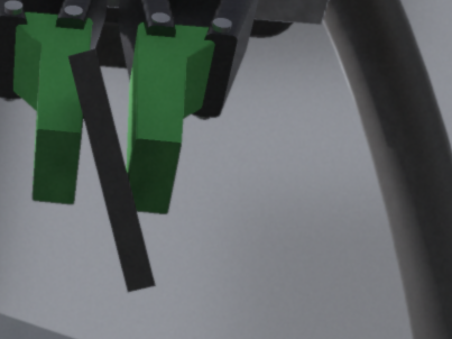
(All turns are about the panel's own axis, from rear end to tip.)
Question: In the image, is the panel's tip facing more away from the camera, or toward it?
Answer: Toward
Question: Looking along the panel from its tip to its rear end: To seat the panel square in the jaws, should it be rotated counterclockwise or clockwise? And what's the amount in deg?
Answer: 20° clockwise
